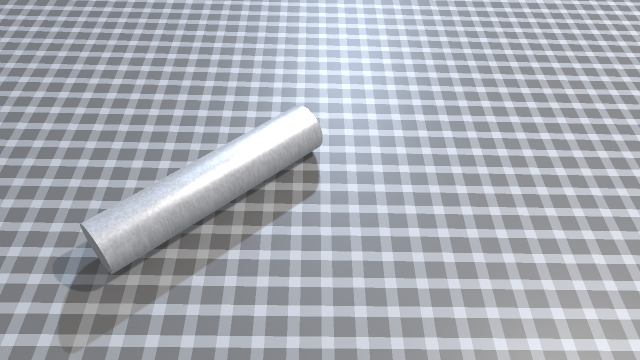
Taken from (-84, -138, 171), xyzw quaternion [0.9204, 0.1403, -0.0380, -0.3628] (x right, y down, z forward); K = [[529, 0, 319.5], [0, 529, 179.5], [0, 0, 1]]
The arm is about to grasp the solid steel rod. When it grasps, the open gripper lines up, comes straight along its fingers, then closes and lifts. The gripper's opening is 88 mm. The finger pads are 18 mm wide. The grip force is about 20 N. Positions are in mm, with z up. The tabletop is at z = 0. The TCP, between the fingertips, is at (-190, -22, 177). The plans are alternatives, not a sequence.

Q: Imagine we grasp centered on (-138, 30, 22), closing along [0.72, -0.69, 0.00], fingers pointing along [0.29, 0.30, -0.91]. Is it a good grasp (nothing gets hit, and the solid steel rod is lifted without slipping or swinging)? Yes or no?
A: No

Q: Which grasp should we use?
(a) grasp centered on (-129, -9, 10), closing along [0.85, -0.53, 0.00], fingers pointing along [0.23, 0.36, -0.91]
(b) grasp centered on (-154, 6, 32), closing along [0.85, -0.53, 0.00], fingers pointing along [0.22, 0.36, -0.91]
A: (a)

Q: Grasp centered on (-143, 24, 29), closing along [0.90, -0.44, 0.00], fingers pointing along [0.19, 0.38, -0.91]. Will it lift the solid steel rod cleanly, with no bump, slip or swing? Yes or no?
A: No
